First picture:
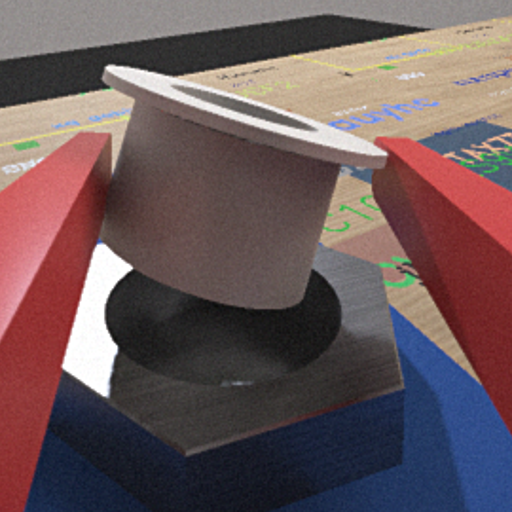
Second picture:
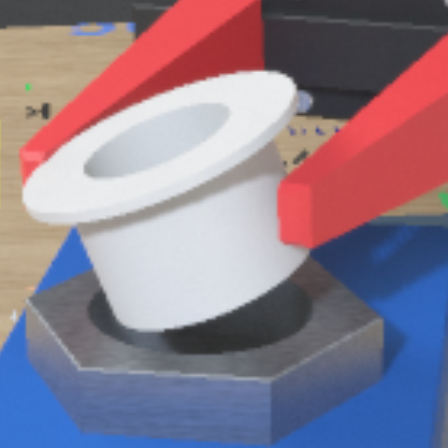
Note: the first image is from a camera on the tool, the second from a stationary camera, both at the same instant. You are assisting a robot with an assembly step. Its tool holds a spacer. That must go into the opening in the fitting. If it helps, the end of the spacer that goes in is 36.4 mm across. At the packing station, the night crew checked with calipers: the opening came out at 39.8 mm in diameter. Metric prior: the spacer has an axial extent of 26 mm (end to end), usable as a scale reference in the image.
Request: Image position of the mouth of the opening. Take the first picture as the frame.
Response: (221, 301)
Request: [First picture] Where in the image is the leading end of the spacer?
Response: (199, 254)
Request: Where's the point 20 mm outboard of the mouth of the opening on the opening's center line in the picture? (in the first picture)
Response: (218, 189)
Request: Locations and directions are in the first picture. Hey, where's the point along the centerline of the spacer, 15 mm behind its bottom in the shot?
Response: (224, 170)
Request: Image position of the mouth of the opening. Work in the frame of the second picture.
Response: (200, 307)
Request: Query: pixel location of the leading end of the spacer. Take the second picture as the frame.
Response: (212, 274)
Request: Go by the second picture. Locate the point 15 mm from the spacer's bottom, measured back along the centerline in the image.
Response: (180, 198)
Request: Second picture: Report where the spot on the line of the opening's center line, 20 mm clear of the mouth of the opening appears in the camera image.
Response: (200, 200)
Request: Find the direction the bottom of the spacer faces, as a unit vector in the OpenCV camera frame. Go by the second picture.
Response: [0.40, 0.83, 0.39]
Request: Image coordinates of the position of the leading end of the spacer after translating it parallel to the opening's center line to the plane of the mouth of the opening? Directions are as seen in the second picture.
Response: (212, 314)
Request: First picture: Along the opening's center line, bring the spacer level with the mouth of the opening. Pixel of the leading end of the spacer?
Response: (201, 295)
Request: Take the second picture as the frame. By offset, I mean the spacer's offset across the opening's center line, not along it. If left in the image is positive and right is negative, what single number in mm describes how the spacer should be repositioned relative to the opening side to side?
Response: +2.1 mm
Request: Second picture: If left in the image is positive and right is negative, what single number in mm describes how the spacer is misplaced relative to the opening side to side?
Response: -2.1 mm
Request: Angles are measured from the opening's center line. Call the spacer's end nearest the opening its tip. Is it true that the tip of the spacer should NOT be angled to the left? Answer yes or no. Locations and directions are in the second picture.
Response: no
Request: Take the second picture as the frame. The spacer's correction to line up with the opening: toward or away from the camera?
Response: Away
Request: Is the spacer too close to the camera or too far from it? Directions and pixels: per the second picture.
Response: Too close
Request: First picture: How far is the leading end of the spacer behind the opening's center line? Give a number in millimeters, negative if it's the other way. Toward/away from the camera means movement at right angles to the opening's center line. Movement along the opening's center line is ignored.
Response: 1.9
